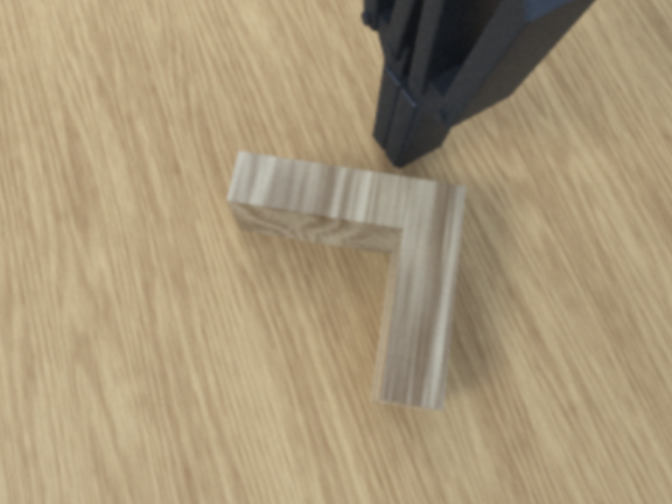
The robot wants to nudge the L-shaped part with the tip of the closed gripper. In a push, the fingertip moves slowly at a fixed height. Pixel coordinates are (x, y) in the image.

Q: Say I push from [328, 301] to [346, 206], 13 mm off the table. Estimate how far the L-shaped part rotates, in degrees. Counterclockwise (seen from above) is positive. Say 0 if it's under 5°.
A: -19
